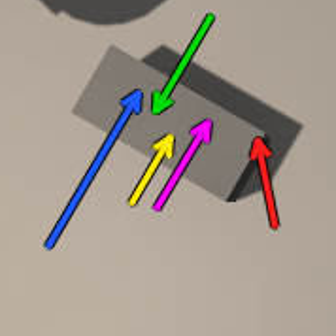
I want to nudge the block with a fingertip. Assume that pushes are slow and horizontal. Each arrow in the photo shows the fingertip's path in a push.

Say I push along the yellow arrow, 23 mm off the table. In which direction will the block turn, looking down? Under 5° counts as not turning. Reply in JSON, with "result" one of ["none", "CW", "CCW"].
{"result": "none"}
